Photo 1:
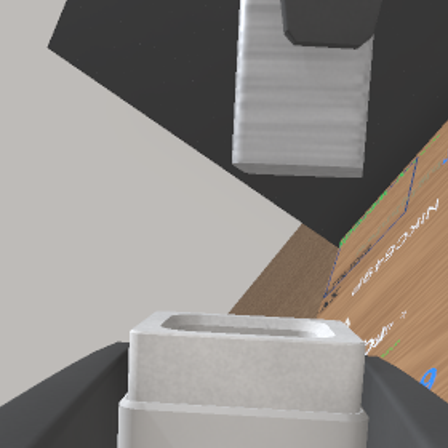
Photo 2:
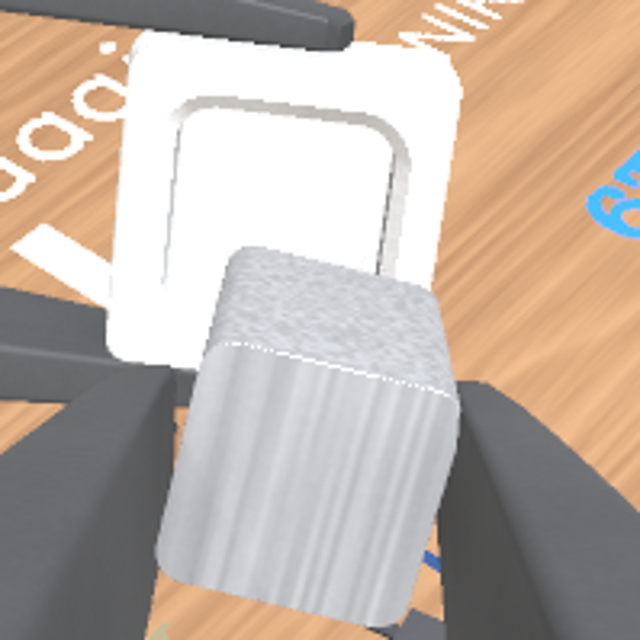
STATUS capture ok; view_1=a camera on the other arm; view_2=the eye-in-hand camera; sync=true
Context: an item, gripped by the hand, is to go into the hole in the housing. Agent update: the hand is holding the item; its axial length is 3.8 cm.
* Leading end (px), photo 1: [299, 170]
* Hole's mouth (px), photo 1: [248, 324]
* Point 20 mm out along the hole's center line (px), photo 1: [253, 220]
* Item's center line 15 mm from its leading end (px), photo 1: [305, 90]
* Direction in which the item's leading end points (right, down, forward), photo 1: [-0.05, 0.98, 0.17]
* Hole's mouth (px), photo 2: [275, 228]
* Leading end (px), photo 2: [312, 366]
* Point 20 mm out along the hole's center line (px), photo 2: [269, 266]
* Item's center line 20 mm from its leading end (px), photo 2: [309, 425]
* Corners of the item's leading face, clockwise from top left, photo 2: [232, 238], [446, 291], [388, 487], [184, 438]
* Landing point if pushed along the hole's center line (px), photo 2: [316, 297]
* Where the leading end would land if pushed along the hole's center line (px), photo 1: [289, 324]

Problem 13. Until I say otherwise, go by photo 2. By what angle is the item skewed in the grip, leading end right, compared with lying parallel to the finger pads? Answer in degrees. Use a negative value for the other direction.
0

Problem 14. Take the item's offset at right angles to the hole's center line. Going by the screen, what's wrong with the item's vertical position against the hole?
It's low

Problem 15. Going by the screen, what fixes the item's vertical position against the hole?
Bring it higher

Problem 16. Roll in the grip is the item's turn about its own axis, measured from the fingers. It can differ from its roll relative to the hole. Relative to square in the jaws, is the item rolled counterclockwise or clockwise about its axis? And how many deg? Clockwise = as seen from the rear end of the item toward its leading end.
11° clockwise

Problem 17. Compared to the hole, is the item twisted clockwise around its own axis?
Yes

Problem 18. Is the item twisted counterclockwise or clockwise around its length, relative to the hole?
Clockwise
